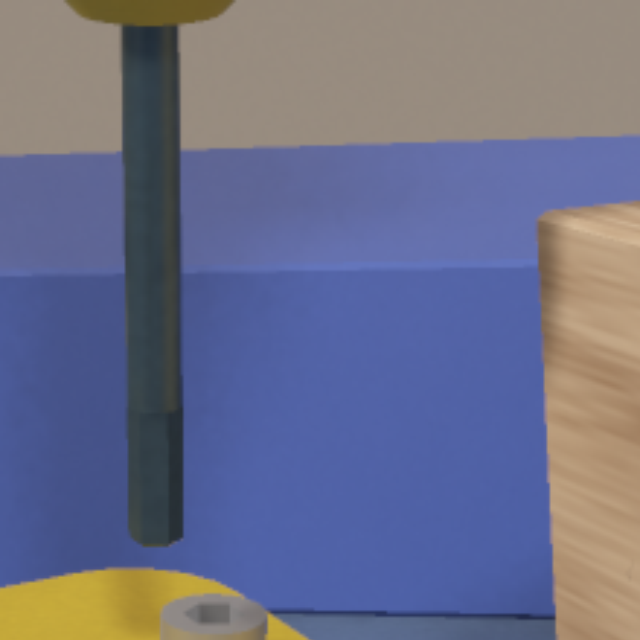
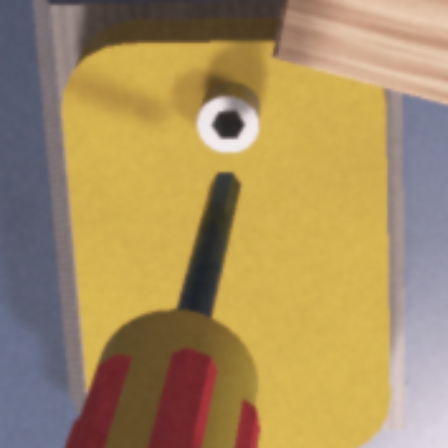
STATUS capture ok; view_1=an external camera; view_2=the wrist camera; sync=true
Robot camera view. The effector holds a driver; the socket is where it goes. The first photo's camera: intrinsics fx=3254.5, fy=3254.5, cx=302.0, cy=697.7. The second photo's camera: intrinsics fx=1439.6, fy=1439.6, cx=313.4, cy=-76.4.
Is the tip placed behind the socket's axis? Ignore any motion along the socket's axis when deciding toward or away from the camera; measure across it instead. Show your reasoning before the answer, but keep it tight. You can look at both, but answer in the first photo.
The first photo: tip at [156, 539], socket at [214, 613]
The second photo: tip at [226, 183], socket at [228, 124]
Let g be the gap along the axis, d the offset away from the first photo's camera, and s the offset to the right in the first photo
s ≈ -4.2 mm
In the first photo it looks 5.2 mm out along the axis: 0.92 g + 0.38 d = 5.2
In the second photo it looks 1.1 mm across the axis (right is positive): -0.96 d + 0.28 s = 1.1
Solving: g = 6.6 mm, d = -2.4 mm
Final answer: no
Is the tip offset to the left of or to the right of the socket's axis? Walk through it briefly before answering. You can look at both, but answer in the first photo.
Tip at [156, 539], socket at [214, 613]
Gap along the axis ≈ 6.7 mm
Pushed straight in, it lands at [156, 626]
Its miss has a component of 57.8 px to the left
Scale that way ≈ 13.84 px/mm
Offset = 57.8 / 13.84 = 4.2 mm
Final answer: left
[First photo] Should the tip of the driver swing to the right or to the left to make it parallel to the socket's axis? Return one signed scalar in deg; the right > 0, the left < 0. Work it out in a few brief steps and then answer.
Tip at [156, 539]
30 mm back along its center line: [151, 121]
If it were straight, that would be at [158, 123]
The difference has a component of 7.0 px to the left
At about 14.84 px/mm, that's 7.0 / 14.84 = 0.5 mm
Its back end leans asin(0.5 / 30) = 1° that way, so its tip points to the right
Final answer: -1
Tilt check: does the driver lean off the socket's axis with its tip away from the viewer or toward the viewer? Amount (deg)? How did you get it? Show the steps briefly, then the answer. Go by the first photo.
Tip at [156, 539]
30 mm back along its center line: [151, 121]
If it were straight, that would be at [158, 123]
The difference has a component of 2.7 px away from the viewer
At about 3.63 px/mm, that's 2.7 / 3.63 = 0.7 mm
Its back end leans asin(0.7 / 30) = 1° that way, so its tip points toward the viewer
Final answer: 1 degree toward
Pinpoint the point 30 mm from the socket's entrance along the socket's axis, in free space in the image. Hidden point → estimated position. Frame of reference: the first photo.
[218, 211]
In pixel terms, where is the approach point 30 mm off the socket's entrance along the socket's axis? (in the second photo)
[204, 245]
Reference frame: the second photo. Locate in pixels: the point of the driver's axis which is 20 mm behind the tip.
[205, 269]
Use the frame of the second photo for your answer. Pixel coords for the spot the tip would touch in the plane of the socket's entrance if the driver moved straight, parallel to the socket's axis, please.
[230, 159]
